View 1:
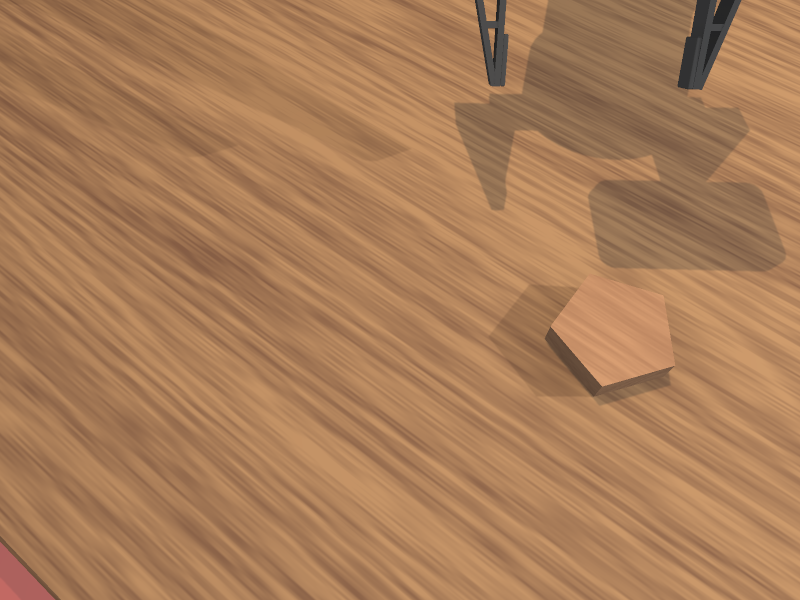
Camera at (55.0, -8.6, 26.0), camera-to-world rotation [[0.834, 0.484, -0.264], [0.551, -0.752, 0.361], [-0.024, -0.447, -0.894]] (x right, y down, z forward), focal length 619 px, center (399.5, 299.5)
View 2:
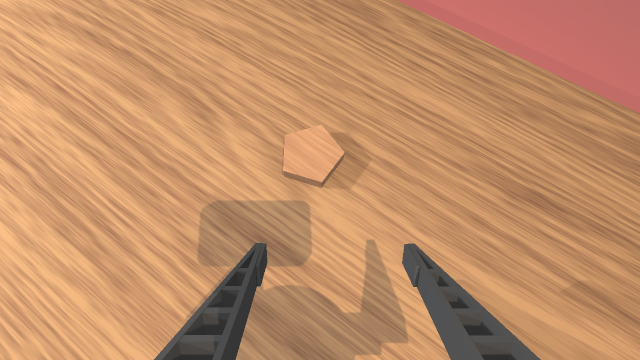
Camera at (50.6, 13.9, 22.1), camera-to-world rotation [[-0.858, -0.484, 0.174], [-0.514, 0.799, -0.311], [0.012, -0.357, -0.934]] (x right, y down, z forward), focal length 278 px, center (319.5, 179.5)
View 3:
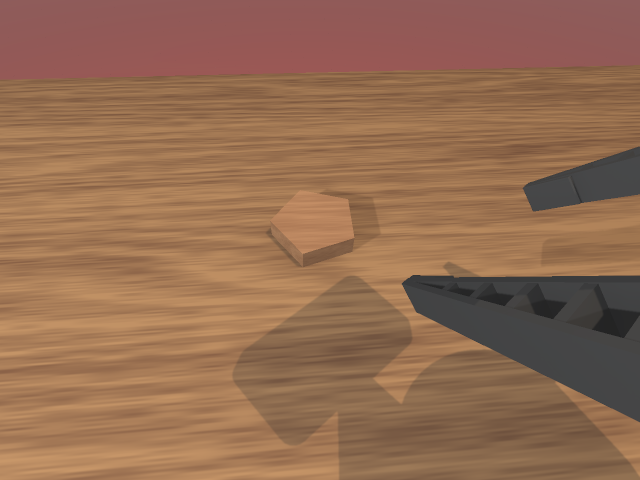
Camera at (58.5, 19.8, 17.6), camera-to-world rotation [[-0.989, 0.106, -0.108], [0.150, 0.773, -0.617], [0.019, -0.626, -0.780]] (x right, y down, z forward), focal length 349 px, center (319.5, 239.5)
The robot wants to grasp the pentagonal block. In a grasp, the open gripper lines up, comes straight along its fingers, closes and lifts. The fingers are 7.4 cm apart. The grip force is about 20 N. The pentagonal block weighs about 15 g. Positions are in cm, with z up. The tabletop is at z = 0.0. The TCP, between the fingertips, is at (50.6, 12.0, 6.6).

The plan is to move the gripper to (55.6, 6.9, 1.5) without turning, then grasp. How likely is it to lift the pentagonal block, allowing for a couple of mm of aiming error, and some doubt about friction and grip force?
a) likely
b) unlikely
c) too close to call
b
